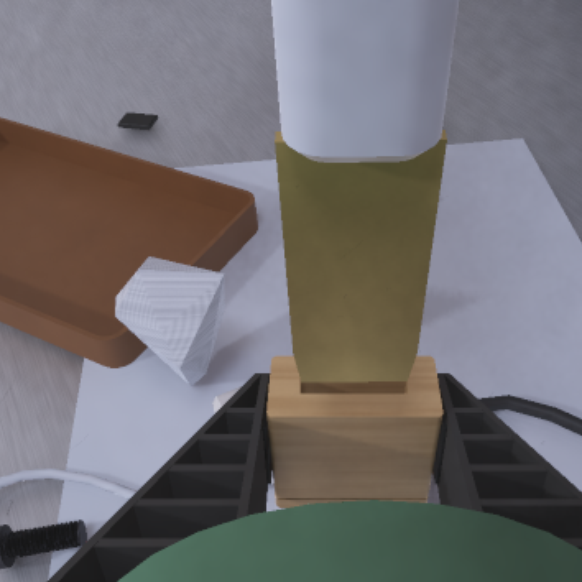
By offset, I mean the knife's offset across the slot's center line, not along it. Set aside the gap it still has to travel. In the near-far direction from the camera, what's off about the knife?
It's too near the camera.
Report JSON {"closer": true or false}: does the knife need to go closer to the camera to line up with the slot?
{"closer": false}
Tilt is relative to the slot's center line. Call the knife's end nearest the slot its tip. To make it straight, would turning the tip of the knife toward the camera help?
Yes
